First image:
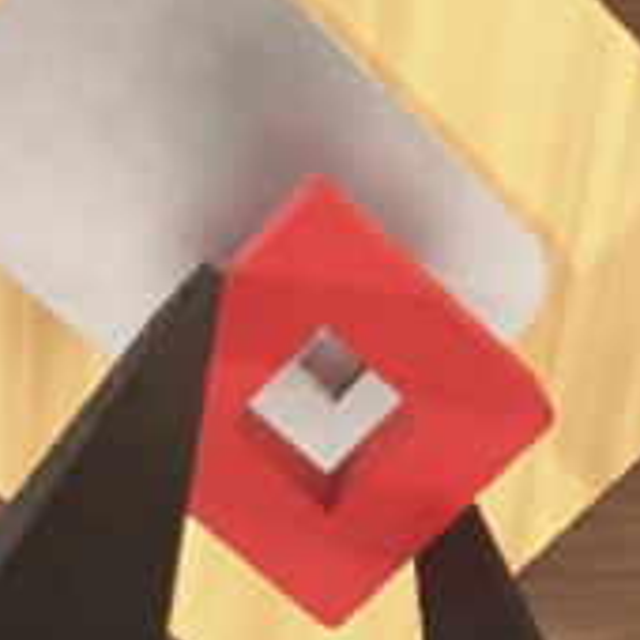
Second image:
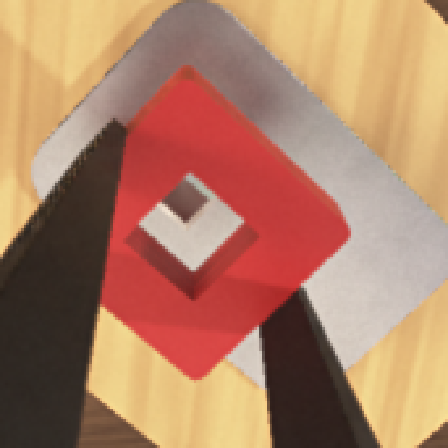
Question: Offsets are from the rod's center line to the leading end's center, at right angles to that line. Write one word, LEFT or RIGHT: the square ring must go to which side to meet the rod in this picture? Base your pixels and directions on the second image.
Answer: LEFT
